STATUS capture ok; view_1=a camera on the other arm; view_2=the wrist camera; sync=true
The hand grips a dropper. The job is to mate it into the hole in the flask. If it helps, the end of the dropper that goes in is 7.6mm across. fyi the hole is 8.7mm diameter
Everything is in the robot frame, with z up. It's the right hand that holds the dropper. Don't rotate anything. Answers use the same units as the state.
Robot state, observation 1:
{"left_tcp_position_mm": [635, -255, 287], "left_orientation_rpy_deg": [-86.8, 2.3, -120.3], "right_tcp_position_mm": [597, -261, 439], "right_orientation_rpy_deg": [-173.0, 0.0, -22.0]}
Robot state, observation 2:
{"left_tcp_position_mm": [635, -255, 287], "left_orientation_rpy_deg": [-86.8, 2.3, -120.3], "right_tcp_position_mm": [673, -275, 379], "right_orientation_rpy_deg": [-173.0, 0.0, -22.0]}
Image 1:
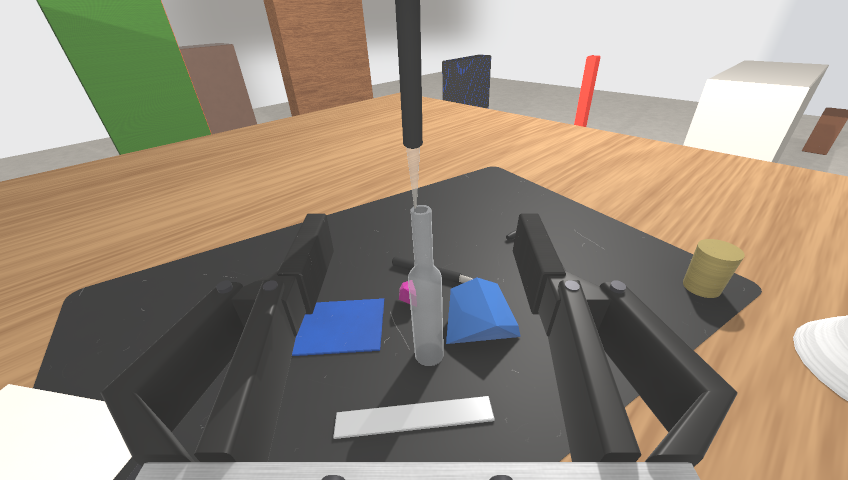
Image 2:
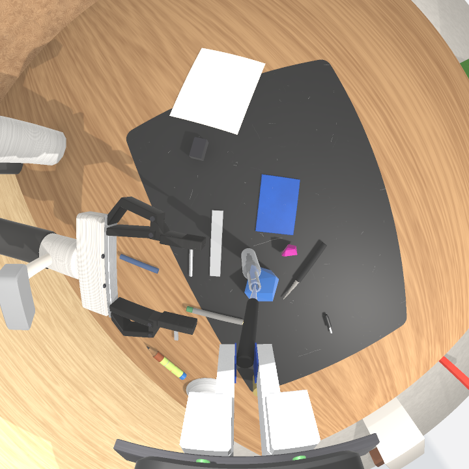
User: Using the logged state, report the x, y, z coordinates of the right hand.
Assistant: [673, -275, 379]
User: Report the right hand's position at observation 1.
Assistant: [597, -261, 439]
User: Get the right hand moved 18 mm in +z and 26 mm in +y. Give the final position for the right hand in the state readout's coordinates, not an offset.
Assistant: [673, -249, 397]
